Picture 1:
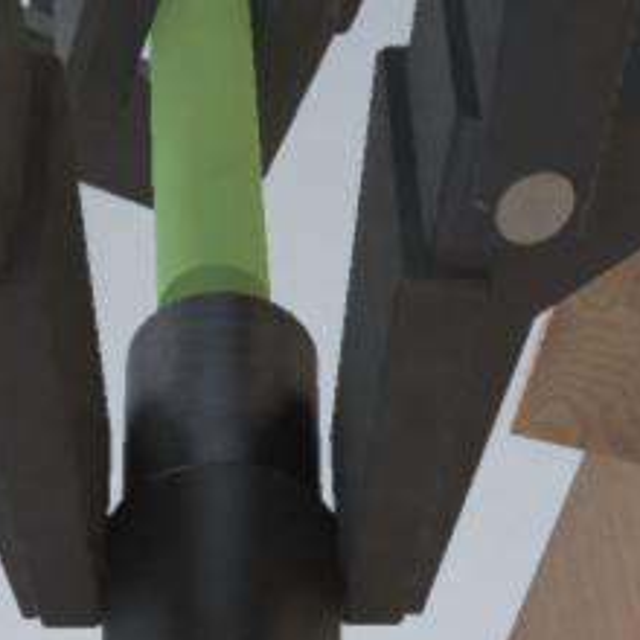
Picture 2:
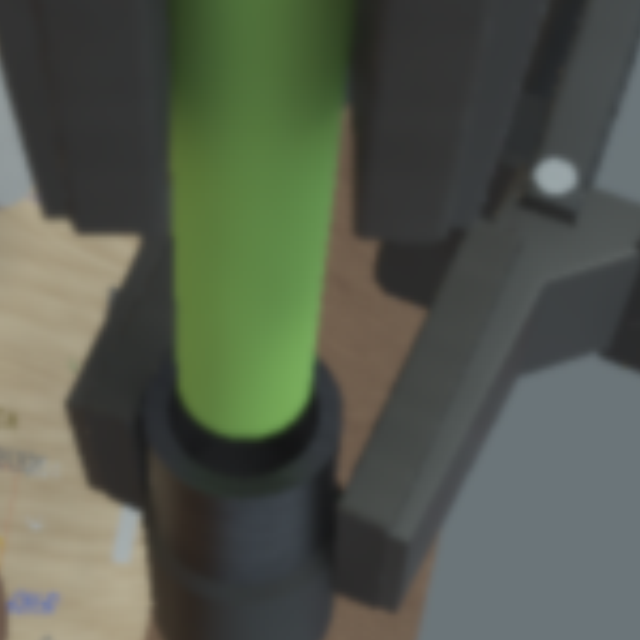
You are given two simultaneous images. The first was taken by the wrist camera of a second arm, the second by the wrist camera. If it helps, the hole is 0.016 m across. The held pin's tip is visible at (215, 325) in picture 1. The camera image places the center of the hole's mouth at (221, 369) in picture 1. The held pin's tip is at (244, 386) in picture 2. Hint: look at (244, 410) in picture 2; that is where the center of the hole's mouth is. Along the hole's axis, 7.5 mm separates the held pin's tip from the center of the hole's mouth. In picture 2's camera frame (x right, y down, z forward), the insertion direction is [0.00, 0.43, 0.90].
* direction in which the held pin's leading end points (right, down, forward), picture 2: [-0.02, 0.37, 0.93]
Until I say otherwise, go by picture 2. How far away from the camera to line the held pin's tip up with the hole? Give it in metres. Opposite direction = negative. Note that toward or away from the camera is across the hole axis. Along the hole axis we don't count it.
0.0019
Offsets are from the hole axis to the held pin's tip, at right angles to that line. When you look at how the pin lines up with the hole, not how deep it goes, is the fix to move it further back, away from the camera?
Yes
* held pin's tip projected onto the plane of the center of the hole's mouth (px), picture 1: (214, 380)
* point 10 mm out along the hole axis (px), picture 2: (244, 356)
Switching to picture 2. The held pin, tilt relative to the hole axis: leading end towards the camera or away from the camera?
away
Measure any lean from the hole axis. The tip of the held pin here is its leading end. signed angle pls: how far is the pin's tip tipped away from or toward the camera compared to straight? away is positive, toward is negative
+4°
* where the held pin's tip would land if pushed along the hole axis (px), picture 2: (243, 426)
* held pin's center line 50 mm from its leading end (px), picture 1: (199, 25)
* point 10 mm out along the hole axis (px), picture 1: (221, 295)
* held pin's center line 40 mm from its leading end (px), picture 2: (255, 123)
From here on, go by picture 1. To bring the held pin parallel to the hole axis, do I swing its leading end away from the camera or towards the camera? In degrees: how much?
away, 3°
